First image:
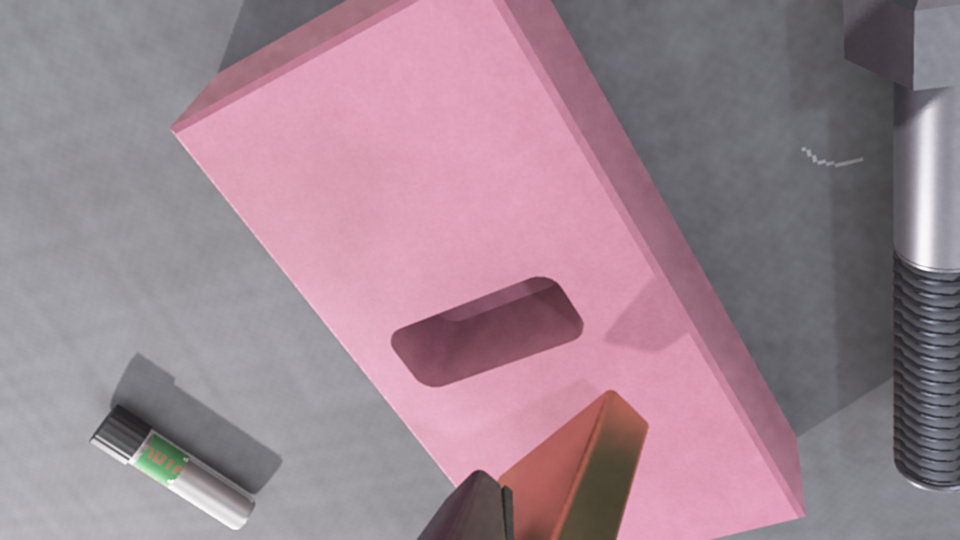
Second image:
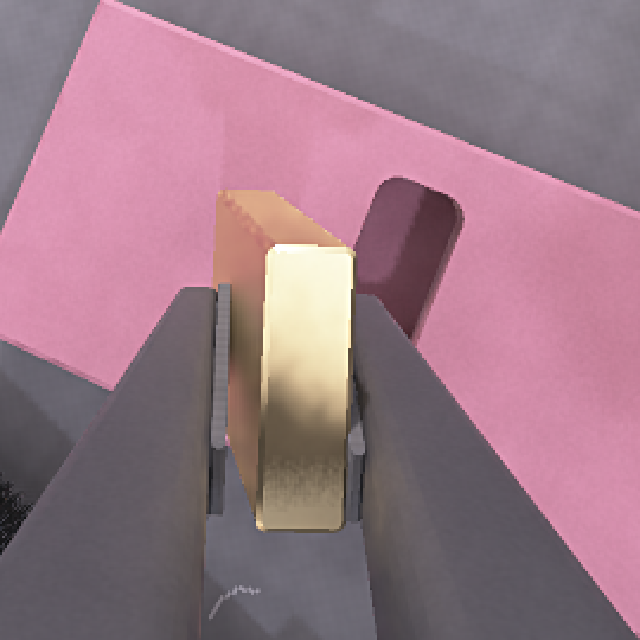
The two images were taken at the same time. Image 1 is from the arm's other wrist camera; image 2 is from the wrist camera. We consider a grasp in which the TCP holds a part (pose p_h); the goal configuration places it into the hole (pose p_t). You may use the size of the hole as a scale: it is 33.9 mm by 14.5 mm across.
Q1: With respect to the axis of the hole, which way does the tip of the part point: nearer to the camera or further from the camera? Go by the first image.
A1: Further
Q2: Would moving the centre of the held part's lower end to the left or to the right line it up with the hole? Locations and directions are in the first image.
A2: Left
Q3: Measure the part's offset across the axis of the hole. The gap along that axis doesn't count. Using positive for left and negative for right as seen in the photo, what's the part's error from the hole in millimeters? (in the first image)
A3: -18 mm
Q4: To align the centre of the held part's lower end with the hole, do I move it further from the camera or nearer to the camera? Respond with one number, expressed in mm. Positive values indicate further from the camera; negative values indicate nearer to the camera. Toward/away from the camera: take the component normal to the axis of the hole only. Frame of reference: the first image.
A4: -11
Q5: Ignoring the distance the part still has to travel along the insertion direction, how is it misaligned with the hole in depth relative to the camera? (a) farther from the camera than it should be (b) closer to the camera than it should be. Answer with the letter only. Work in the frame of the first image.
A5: a
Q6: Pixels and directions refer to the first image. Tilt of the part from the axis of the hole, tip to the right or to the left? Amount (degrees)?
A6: 8.9 deg right
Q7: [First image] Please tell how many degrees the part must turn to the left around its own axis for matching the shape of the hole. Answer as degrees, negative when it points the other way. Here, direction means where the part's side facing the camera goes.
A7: -19.9
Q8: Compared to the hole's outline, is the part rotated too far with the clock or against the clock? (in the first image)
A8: against
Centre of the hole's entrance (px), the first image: (484, 334)
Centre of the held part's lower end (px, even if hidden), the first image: (571, 452)
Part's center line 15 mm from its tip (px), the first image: (551, 503)
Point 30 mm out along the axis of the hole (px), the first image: (451, 462)
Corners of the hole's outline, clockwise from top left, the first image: (381, 335), (550, 269), (592, 334), (426, 392)
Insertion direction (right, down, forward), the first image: [0.17, -0.58, 0.80]
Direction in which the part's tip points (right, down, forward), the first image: [0.29, -0.37, 0.88]
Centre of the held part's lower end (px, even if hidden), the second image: (243, 286)
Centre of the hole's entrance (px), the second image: (388, 287)
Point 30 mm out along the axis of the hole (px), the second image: (388, 307)
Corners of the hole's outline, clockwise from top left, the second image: (384, 169), (471, 204), (391, 409), (304, 370)
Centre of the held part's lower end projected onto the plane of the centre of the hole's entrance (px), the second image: (252, 279)
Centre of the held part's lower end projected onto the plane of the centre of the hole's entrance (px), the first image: (578, 403)
